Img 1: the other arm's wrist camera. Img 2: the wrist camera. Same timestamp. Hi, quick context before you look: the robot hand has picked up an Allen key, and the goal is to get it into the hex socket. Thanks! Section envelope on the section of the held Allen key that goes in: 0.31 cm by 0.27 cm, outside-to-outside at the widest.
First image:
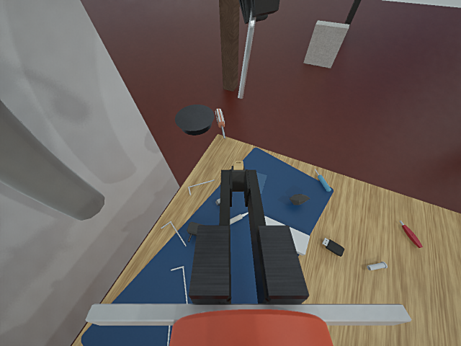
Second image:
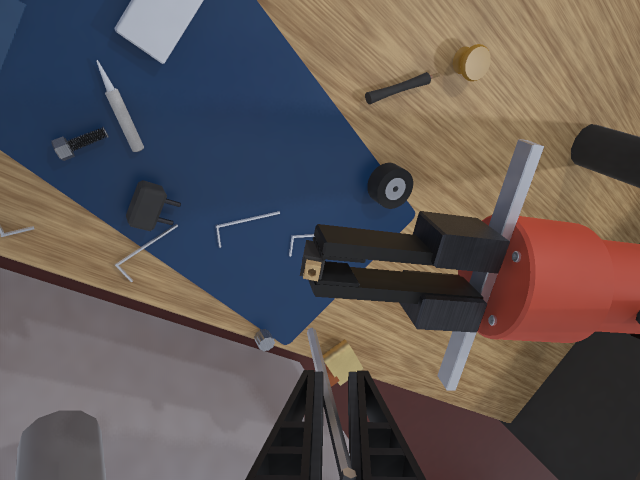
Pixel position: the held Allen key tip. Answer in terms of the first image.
(240, 98)
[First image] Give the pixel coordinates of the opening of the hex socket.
(238, 162)
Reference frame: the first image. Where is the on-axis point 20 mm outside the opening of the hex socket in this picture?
(239, 135)
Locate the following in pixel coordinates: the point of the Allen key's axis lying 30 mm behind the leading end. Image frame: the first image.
(250, 35)
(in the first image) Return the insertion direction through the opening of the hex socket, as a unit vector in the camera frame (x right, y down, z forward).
[0.00, 0.86, 0.51]
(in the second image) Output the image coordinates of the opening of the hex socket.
(311, 272)
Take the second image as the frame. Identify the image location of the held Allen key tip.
(311, 331)
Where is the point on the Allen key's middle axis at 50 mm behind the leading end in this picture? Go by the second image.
(334, 426)
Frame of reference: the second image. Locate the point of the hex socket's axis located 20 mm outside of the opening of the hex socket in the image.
(309, 295)
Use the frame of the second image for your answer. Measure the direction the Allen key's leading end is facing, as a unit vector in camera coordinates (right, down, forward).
[-0.13, -0.27, 0.95]
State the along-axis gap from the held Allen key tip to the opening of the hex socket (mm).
44.1 mm
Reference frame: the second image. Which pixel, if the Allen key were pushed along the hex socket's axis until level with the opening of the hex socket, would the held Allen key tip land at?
(316, 274)
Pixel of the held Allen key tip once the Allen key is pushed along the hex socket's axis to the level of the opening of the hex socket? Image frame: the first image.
(238, 163)
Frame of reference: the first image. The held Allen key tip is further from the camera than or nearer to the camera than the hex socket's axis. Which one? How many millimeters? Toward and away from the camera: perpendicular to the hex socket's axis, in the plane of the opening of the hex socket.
Nearer, 2.0 mm
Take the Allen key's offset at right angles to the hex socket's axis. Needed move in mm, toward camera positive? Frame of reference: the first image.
-2.0 mm
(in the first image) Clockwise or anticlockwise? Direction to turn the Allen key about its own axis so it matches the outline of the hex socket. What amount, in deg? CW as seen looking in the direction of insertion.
Unclear from this view: somewhere between 8° clockwise and 27° anticlockwise. I'd look again from closer, or from another side.
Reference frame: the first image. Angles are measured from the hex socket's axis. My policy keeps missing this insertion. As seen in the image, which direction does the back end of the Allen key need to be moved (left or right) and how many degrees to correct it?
Left, 7 degrees
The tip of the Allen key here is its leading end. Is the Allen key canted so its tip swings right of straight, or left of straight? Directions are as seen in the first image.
Left
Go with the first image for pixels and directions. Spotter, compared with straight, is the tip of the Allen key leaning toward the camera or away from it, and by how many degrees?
Away from the camera, 8°
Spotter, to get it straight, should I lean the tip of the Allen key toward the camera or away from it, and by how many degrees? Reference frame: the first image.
Toward the camera, 8°
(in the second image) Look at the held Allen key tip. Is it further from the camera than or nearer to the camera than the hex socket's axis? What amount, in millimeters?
Further, 0.6 mm
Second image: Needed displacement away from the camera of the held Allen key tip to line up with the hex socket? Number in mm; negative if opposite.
-0.6
